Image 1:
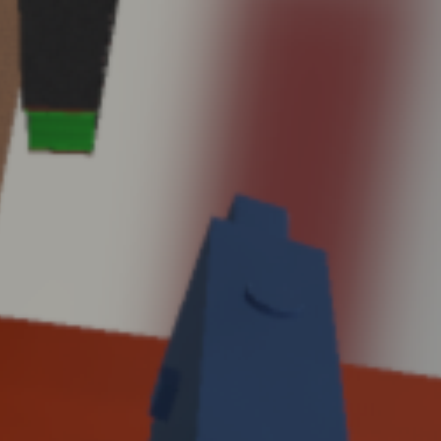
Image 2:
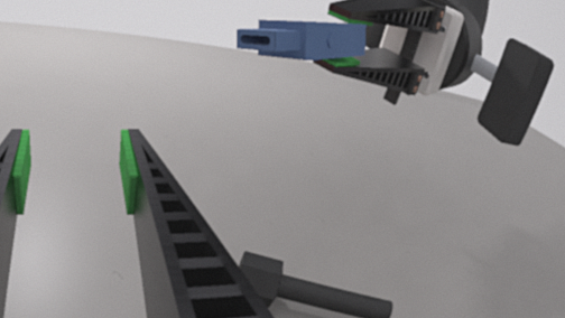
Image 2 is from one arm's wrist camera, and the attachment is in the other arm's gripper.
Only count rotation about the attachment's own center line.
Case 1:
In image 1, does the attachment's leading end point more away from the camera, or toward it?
Away

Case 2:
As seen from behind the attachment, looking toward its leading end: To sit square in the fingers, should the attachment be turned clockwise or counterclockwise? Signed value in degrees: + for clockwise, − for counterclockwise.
-18

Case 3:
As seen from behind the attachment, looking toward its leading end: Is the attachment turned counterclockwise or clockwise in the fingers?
Clockwise

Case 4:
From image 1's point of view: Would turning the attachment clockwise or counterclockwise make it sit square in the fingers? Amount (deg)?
18 degrees counterclockwise
